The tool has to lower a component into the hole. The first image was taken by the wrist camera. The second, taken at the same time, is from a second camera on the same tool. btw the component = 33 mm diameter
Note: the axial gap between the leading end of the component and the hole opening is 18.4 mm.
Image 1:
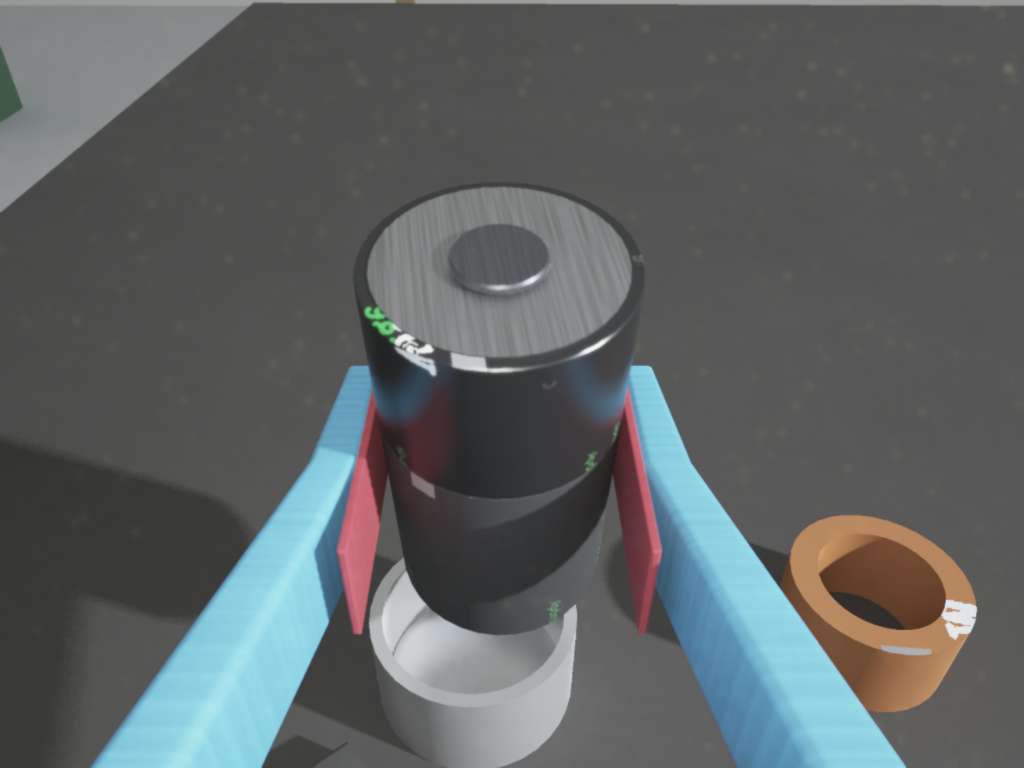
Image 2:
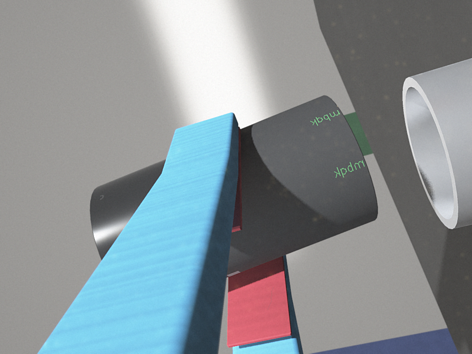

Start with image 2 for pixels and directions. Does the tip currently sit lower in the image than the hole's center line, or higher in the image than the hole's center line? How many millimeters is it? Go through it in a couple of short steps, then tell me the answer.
Tip at (348, 157), hole at (427, 153)
Gap along the axis ≈ 18.4 mm
Pushed straight in, it lands at (425, 136)
Its miss has a component of 16.5 px toward the top of the picture
Scale that way ≈ 4.14 px/mm
Offset = 16.5 / 4.14 = 4.0 mm
Answer: 4.0 mm higher
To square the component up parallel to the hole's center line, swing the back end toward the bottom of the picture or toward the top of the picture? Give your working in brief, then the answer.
Tip at (348, 157)
20 mm back along its center line: (273, 187)
If it were straight, that would be at (270, 178)
The difference has a component of 9.0 px toward the bottom of the picture
At about 3.96 px/mm, that's 9.0 / 3.96 = 2.3 mm
Its back end leans asin(2.3 / 20) = 7° that way, so its tip points toward the top of the picture
Answer: up
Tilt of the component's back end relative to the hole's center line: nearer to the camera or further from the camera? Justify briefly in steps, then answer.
If it were straight, the component would be seen about 87° from end-on
It's seen about 79° from end-on
Its back end leans 87 - 79 = 8° nearer to the camera, so its tip points further from the camera
Answer: nearer
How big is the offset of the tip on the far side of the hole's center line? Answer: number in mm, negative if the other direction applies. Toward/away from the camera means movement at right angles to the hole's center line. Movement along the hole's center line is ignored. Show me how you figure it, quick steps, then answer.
Image 2: tip at (348, 157), hole at (427, 153)
Image 1: tip at (500, 543), hole at (473, 611)
Let g be the gap along the axis, d the offset away from image 2's camera, and s the offset downward in image 2
s ≈ -4.0 mm
In image 2 it looks 17.4 mm out along the axis: 0.98 g + 0.2 d = 17.4
In image 1 it looks 5.1 mm across the axis (right is positive): -0.57 d - 0.82 s = 5.1
Solving: g = 18.4 mm, d = -3.2 mm
Answer: -3.2
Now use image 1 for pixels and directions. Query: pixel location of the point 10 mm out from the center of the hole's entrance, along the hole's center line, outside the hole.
(472, 576)
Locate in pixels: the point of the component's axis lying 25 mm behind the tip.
(500, 455)
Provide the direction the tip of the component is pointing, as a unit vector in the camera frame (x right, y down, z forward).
[0.00, 0.67, 0.74]
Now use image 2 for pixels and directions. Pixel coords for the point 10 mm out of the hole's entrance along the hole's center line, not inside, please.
(386, 164)
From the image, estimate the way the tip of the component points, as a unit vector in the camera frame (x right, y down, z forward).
[0.93, -0.37, -0.05]
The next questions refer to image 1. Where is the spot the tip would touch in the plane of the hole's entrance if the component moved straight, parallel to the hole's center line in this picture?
(501, 611)
